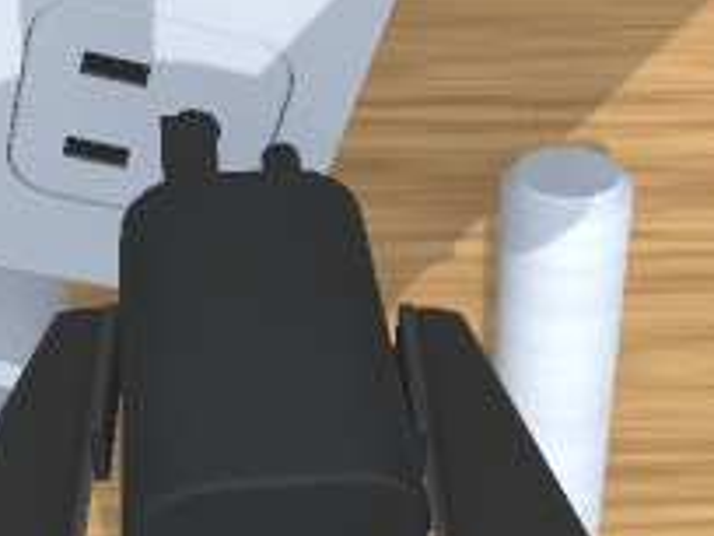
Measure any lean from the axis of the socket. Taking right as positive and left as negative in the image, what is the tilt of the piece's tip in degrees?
-5°
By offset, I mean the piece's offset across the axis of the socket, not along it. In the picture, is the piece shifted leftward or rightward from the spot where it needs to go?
It's shifted rightward.
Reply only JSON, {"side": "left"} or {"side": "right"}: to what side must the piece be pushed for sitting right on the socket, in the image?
{"side": "left"}
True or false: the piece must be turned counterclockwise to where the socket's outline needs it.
False
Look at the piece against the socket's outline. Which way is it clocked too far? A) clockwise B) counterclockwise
B
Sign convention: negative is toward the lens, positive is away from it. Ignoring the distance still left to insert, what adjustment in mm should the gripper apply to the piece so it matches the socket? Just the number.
-1.5
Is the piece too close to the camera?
No.
